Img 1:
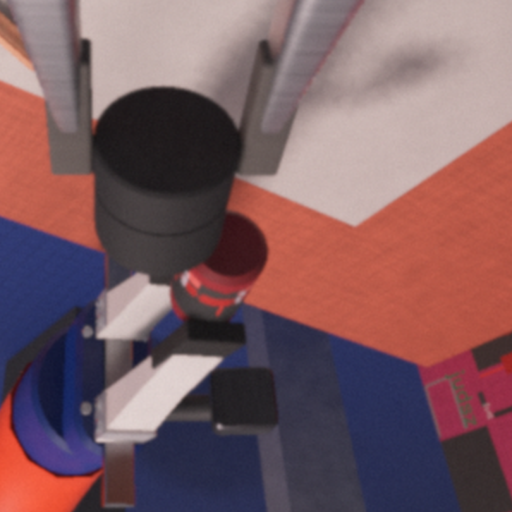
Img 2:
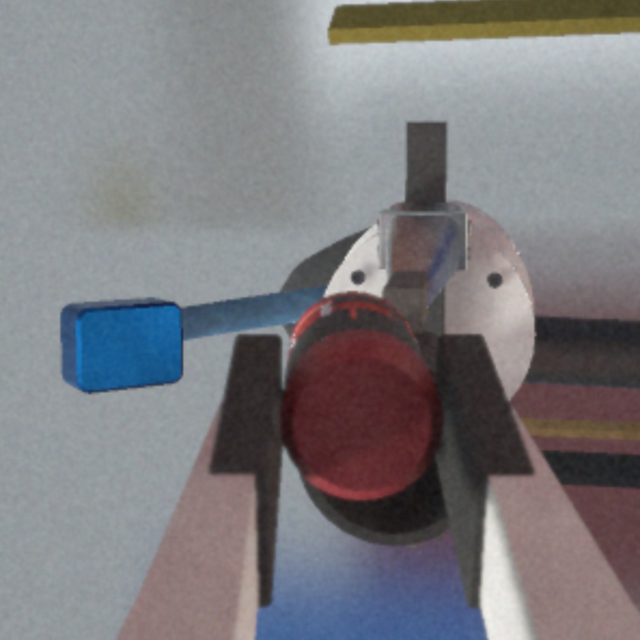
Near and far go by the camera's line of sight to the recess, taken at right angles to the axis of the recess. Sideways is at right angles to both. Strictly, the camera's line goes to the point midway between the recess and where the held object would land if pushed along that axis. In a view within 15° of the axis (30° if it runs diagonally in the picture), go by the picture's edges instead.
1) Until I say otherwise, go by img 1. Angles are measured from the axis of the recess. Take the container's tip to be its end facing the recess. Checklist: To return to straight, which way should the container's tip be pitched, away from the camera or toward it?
The tip should be pitched 8° away from the camera.

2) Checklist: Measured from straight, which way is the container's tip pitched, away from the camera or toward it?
The tip is pitched 8° toward the camera.

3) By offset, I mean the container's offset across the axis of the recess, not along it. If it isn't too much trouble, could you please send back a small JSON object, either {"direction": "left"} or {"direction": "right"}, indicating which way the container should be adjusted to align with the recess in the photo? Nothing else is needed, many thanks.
{"direction": "left"}

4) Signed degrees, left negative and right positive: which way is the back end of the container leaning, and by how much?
-4°

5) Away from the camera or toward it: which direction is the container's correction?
Away from the camera.
